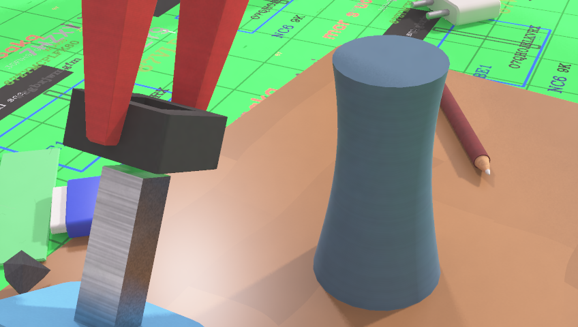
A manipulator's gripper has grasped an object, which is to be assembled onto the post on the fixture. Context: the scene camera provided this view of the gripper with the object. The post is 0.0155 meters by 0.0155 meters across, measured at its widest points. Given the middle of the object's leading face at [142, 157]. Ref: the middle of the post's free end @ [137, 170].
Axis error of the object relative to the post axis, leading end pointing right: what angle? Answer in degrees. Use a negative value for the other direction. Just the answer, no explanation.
0
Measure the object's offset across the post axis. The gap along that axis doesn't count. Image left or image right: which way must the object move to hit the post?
Image left
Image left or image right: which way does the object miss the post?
Image right
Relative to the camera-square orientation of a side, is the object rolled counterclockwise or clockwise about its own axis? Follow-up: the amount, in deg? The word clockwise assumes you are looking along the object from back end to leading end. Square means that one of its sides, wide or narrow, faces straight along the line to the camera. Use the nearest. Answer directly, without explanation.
clockwise, 34 deg
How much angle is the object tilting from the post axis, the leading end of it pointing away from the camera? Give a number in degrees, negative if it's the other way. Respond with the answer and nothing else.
0
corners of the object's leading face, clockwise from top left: [59, 144], [130, 143], [218, 169], [157, 174]
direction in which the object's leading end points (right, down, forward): [-0.21, 0.97, 0.13]
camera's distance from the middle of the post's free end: 25.0 cm
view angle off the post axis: 80 deg
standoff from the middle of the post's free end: 4 mm
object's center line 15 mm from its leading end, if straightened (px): [151, 111]
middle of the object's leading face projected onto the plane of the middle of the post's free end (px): [139, 170]
